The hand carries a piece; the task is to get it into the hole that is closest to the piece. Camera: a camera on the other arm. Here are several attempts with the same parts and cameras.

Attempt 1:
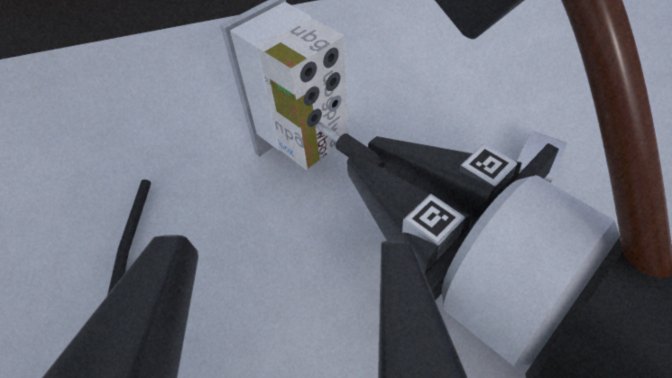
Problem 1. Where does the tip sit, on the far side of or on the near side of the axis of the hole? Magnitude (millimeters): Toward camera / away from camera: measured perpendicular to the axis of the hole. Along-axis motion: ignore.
3.6 mm to the far side
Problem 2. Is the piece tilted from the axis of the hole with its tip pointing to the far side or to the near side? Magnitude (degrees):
0.0°
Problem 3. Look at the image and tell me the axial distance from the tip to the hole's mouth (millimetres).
1.6

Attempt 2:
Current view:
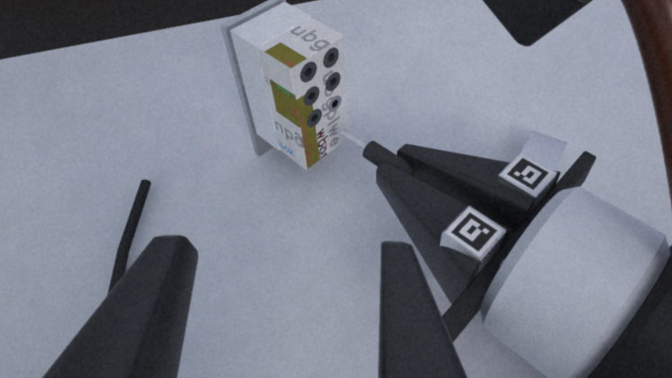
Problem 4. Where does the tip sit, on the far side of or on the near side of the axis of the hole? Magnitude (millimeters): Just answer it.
2.1 mm to the far side
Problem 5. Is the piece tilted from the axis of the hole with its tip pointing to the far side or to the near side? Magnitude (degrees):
1.7° to the near side
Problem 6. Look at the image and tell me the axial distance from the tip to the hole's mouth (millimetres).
17.1

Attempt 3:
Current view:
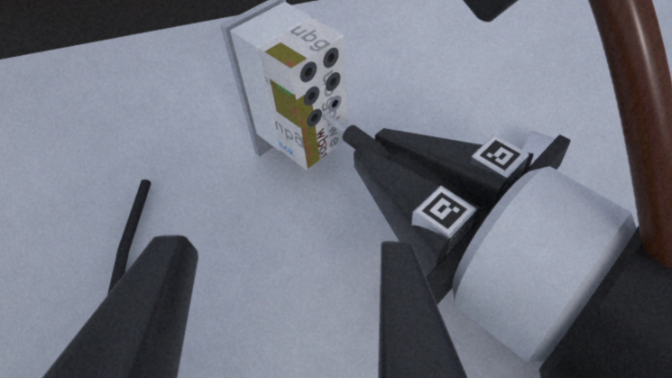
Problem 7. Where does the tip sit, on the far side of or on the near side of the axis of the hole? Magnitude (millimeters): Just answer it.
0.6 mm to the far side
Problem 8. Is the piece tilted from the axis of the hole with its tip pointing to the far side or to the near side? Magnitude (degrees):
2.3° to the far side
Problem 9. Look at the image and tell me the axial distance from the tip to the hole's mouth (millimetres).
4.6
